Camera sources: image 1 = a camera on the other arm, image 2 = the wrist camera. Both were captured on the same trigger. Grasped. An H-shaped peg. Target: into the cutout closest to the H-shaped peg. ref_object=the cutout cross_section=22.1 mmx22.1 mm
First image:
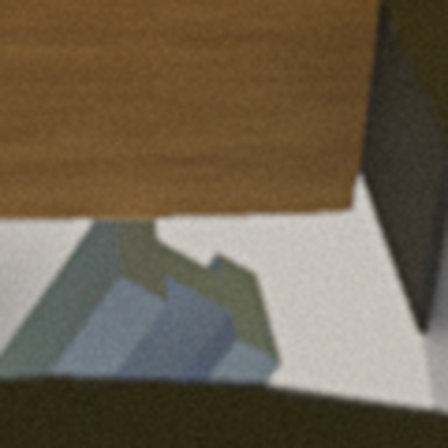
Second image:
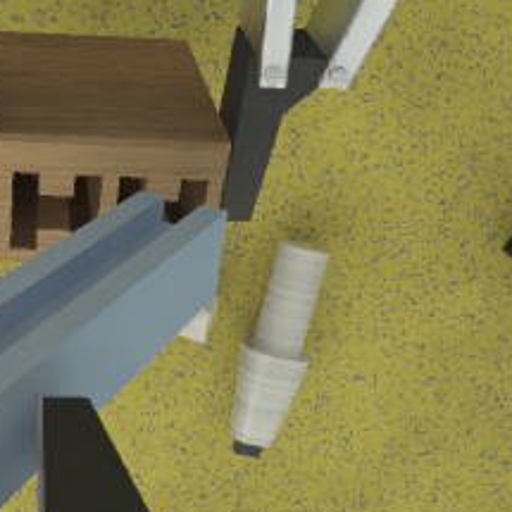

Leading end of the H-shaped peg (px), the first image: (194,274)
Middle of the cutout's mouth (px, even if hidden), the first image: (182,120)
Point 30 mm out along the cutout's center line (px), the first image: (172,331)
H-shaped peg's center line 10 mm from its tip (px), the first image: (147,338)
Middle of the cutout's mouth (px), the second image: (158,217)
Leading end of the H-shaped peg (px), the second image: (178,243)
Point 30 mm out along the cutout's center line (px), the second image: (174,284)
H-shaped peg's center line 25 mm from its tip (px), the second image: (130,280)
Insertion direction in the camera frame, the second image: [0.00, -0.59, 0.81]
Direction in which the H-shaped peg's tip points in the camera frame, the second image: [0.53, -0.37, 0.76]
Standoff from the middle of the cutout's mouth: 18.5 mm
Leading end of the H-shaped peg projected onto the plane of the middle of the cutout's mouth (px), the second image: (167,204)
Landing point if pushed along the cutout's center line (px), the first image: (201,137)
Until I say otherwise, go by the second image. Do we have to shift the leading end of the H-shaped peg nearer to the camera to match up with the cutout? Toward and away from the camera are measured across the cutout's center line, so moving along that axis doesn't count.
No
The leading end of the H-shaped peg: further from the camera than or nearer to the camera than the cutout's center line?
Nearer
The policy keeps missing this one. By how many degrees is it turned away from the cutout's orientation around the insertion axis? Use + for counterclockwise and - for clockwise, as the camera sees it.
3.3°
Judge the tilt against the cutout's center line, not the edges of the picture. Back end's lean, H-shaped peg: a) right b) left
b
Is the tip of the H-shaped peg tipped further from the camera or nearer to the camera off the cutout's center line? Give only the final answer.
Further
